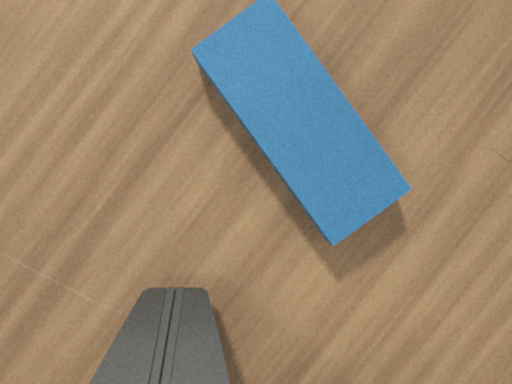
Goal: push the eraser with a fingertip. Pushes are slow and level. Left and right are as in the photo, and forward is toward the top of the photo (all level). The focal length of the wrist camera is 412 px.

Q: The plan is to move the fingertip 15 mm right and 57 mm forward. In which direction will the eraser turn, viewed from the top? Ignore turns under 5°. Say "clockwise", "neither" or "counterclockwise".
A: clockwise

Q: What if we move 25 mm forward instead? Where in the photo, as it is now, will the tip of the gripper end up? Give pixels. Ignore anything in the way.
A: (176, 198)

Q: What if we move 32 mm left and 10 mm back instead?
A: (55, 328)
